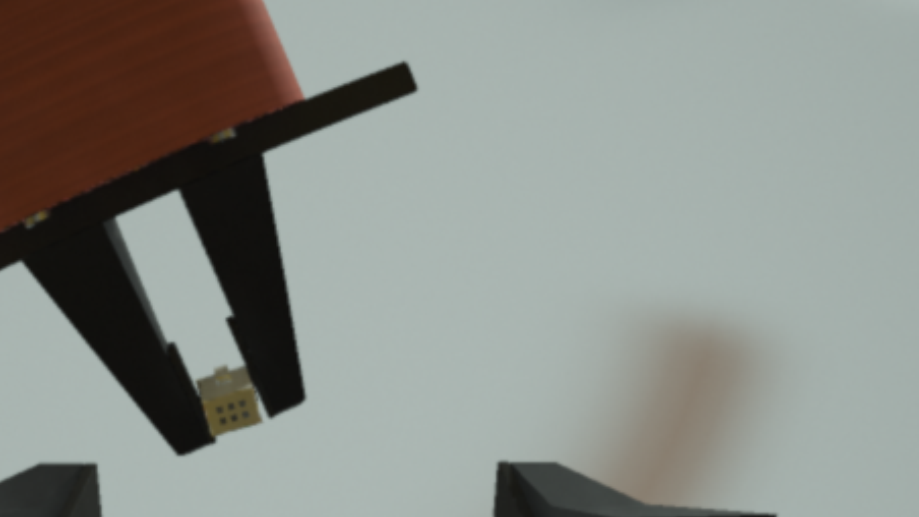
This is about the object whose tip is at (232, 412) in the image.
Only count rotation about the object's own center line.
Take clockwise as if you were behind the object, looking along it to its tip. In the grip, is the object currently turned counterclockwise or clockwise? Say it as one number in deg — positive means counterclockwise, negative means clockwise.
8
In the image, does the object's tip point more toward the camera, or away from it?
Toward
